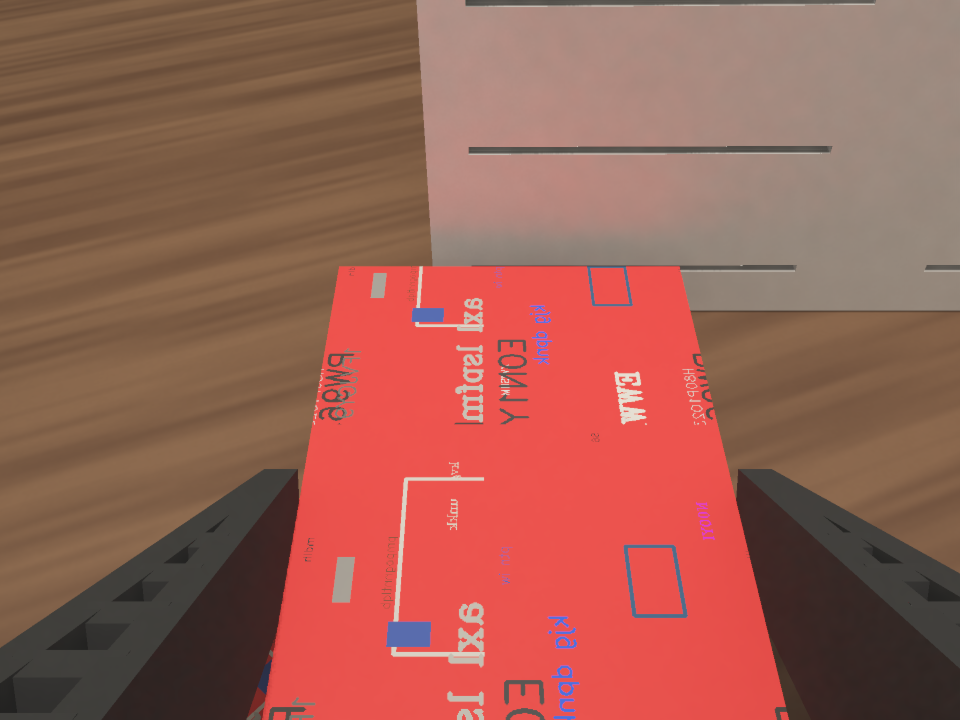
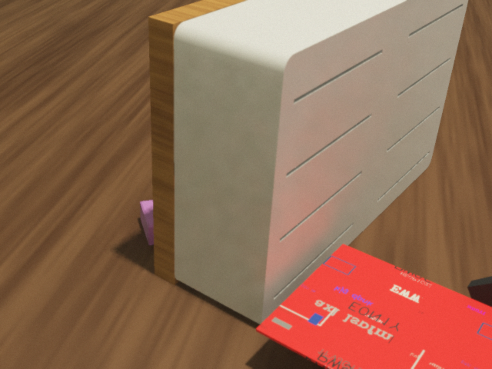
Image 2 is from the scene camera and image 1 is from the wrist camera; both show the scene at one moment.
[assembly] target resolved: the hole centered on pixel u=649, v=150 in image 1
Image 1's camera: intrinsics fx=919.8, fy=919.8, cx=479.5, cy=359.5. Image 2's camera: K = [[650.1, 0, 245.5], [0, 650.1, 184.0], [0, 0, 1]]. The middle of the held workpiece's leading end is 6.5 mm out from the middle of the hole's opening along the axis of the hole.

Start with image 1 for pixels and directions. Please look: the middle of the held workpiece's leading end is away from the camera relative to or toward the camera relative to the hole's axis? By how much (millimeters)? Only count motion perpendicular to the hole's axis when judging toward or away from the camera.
away, 14 mm

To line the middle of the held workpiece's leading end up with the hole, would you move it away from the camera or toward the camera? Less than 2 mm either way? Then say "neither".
toward

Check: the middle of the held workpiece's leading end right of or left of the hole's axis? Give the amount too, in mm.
left, 23 mm

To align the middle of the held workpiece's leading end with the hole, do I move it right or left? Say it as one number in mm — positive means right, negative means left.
23

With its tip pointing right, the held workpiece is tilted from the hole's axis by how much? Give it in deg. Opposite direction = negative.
-0.7

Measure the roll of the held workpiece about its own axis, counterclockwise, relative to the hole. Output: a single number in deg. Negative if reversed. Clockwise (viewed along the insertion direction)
-0.6
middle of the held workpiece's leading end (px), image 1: x=509, y=267
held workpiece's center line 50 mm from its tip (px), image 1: x=518, y=531
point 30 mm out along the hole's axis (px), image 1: x=677, y=279
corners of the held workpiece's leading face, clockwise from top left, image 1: x=348, y=265, x=670, y=265, x=669, y=269, x=348, y=269
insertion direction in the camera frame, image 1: [0.01, -0.71, 0.71]
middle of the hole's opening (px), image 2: x=324, y=203
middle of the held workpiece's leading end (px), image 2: x=303, y=283
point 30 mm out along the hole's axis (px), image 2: x=408, y=237
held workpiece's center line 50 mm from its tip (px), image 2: x=454, y=355
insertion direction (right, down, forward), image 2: [-0.81, -0.34, 0.48]
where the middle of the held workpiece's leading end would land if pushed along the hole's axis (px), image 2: x=286, y=275
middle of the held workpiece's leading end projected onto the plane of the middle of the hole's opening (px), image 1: x=508, y=242
